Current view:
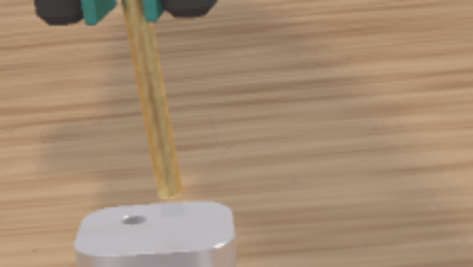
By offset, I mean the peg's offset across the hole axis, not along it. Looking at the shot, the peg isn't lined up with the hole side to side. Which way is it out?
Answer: Right

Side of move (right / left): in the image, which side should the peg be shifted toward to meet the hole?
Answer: Left

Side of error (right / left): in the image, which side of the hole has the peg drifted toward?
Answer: Right

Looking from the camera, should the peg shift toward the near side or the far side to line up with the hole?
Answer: Far side

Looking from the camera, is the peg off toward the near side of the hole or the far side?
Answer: Near side

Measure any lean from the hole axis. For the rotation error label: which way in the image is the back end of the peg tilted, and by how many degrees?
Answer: Left, 6°
